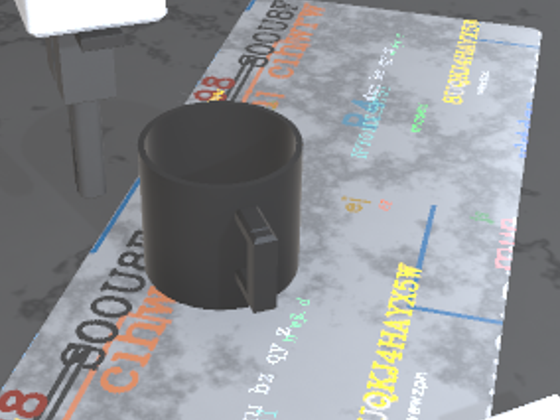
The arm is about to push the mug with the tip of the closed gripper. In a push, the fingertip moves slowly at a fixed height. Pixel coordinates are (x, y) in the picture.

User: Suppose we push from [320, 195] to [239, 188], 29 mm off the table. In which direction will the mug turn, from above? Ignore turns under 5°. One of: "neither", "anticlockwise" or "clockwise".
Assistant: anticlockwise

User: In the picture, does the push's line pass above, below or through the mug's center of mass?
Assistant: Above it

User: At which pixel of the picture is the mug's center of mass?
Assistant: [224, 219]

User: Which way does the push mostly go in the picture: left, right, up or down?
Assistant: left
